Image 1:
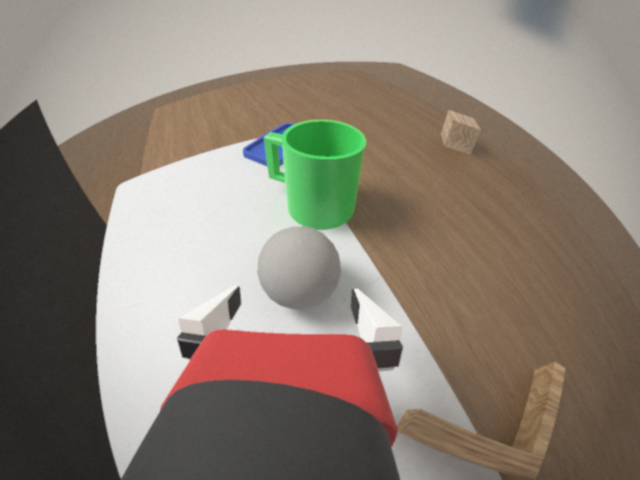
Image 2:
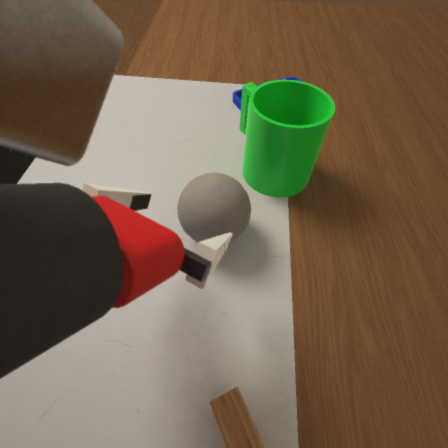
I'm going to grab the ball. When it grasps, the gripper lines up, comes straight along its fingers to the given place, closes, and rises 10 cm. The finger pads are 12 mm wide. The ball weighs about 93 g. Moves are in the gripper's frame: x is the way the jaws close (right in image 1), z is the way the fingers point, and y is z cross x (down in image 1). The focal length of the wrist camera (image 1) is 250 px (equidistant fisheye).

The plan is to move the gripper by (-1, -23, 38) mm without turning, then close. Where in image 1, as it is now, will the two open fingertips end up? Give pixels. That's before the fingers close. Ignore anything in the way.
(252, 244) and (344, 246)

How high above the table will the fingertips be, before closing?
59 mm

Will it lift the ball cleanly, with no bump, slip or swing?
No
